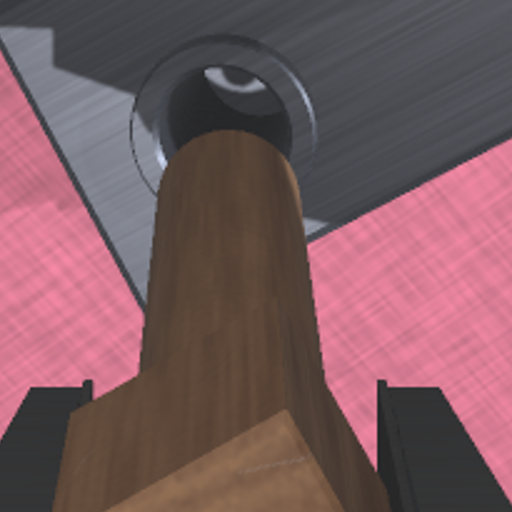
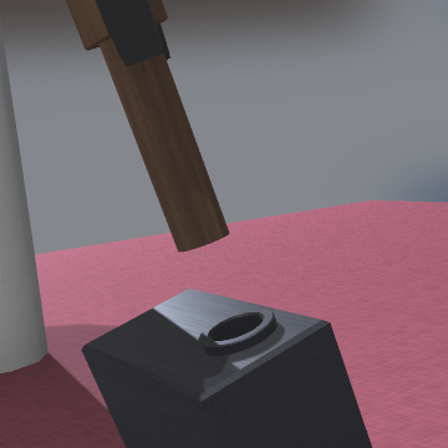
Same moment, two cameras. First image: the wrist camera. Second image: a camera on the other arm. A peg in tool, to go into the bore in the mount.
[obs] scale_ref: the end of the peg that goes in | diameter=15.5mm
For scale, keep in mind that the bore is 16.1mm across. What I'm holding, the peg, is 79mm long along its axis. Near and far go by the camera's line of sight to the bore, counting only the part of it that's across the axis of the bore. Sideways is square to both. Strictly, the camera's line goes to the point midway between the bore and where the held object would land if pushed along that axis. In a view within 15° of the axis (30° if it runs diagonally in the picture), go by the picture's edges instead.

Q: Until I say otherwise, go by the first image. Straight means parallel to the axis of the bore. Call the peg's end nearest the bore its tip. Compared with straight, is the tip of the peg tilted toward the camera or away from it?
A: The tip is tilted 4° away from the camera.

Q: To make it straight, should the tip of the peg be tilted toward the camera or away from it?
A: The tip should be tilted 4° toward the camera.

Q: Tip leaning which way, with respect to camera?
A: Away from the camera.

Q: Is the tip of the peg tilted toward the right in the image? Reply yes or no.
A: no

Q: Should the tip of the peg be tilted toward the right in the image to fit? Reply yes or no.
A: yes

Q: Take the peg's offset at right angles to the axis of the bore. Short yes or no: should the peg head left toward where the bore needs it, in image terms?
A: Yes

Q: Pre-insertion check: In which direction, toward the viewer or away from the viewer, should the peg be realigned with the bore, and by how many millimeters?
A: Away from the viewer, 2.0 mm

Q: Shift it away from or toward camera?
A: Away
